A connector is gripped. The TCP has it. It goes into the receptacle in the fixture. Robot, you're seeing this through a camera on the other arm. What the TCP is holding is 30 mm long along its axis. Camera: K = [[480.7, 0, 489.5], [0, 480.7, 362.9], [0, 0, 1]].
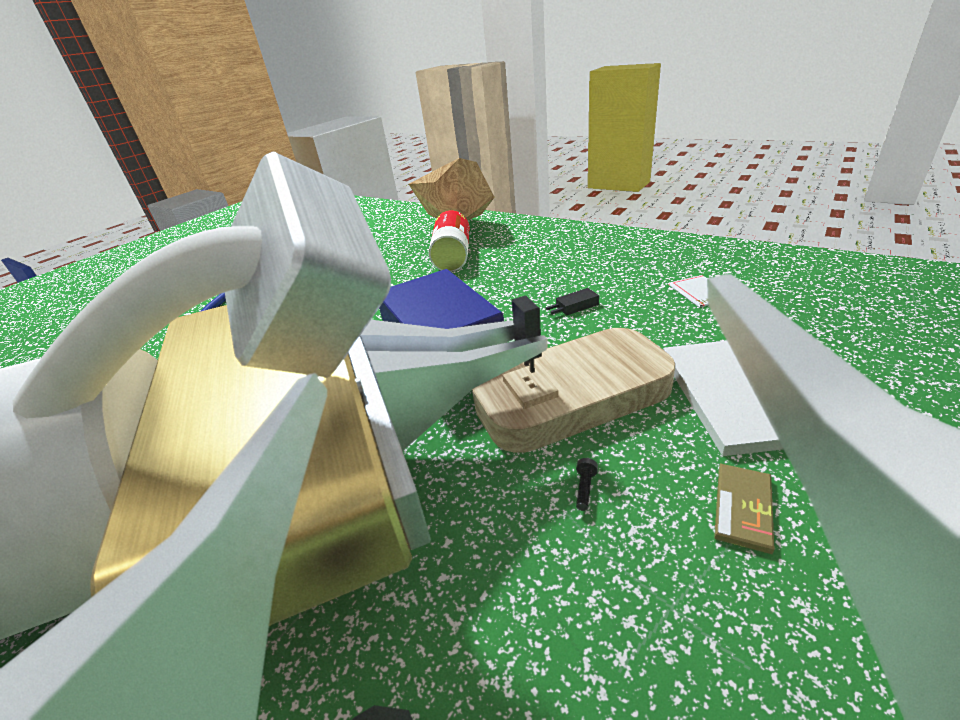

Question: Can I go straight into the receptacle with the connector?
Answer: Yes. It's lined up and straight, so push it straight in.

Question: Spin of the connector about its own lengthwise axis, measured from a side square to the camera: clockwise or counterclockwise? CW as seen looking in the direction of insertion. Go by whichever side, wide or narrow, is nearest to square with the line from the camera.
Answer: Counterclockwise

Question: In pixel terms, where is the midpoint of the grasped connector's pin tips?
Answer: (529, 368)

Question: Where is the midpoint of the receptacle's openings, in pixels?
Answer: (529, 382)

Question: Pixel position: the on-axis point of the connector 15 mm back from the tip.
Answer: (527, 336)

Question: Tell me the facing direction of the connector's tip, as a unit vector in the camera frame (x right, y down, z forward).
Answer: [0.10, 0.81, 0.58]

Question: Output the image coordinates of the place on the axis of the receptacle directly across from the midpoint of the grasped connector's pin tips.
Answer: (528, 368)

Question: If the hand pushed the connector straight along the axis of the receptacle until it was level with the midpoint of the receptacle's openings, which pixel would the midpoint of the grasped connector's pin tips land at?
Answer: (530, 381)
